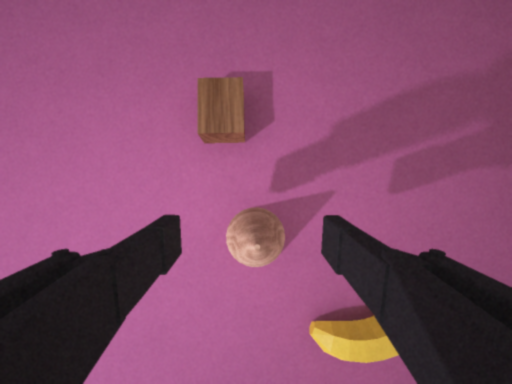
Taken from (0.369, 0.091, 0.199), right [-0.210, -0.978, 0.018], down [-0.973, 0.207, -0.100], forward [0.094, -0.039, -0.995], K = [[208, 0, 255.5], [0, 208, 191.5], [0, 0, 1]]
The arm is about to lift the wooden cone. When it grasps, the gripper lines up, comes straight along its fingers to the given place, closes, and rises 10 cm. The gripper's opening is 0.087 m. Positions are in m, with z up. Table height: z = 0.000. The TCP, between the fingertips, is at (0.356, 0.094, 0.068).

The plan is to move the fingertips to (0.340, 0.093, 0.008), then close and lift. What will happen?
It's held firmly, and lifts cleanly.

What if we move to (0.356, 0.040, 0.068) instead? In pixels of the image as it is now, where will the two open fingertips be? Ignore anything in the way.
(267, 216) and (404, 216)

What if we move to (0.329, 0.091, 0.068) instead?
(194, 277) and (337, 277)
